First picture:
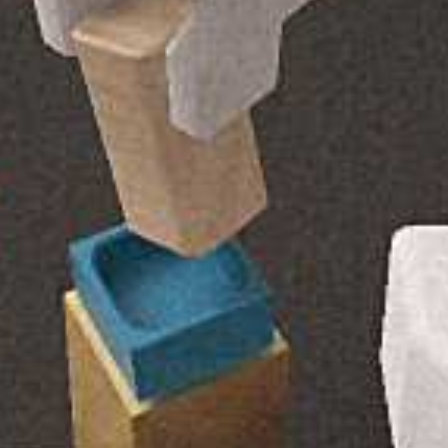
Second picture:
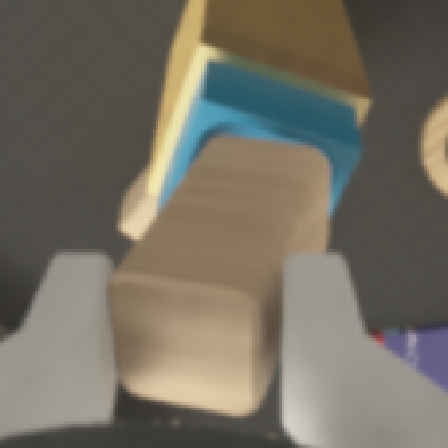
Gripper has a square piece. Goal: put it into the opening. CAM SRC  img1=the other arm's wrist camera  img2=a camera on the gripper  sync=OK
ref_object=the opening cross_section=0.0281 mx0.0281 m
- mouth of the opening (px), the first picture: (168, 267)
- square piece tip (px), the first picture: (198, 216)
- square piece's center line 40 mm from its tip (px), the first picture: (157, 55)
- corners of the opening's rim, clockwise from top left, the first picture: (85, 248), (197, 204), (254, 287), (137, 336)
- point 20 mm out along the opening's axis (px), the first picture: (161, 206)
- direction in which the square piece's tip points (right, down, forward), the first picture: [0.20, 0.79, 0.58]
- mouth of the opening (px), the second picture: (254, 193)
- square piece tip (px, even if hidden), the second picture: (267, 195)
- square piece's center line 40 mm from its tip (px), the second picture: (201, 315)
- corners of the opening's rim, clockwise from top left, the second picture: (210, 116), (342, 158), (293, 263), (169, 226)
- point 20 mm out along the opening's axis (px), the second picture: (252, 250)
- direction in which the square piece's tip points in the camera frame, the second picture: [0.26, -0.54, 0.80]
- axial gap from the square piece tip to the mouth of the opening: 0.0126 m
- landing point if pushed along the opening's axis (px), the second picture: (268, 161)
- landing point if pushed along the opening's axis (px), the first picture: (201, 254)

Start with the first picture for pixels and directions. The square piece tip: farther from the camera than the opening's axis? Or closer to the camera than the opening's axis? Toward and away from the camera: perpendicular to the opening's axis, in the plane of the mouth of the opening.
farther

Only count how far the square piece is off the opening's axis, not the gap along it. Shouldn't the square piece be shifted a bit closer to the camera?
Yes

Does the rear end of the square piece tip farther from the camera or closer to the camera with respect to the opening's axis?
farther

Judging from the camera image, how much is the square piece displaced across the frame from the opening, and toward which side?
7.6 mm toward the right

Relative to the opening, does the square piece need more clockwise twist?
Yes.
